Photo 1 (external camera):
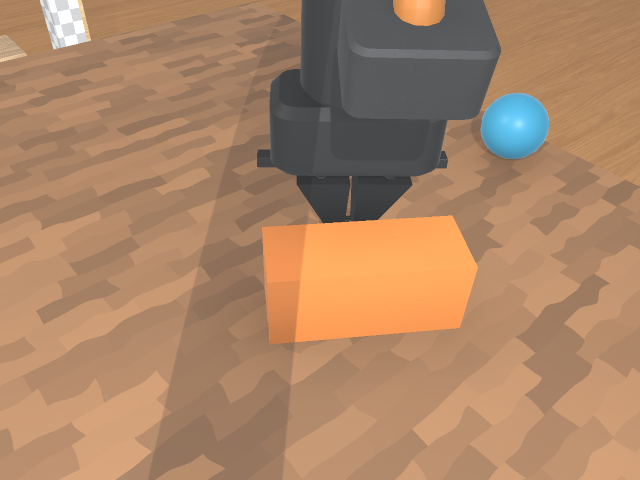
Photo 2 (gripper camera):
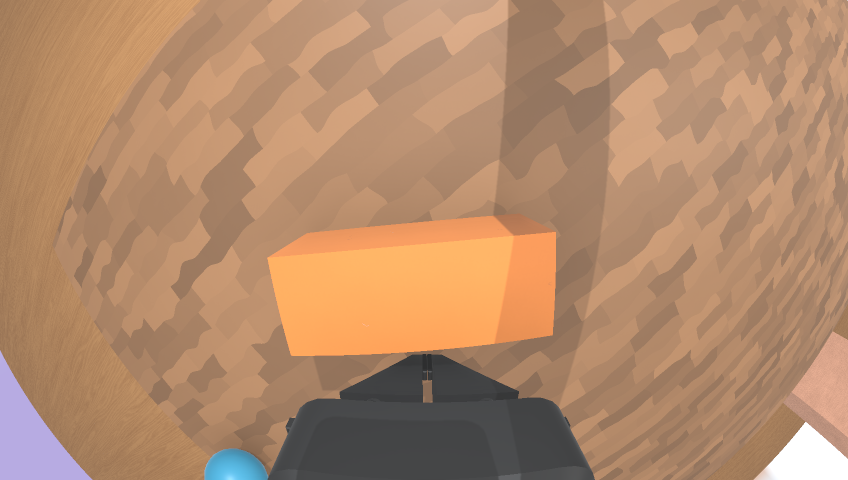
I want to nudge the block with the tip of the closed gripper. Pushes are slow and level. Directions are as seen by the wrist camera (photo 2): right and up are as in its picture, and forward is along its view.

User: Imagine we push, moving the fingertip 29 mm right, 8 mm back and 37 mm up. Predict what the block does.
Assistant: It slides, and turns counterclockwise by about 20° (seen from above).

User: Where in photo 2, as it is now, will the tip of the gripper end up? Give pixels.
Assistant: (494, 283)
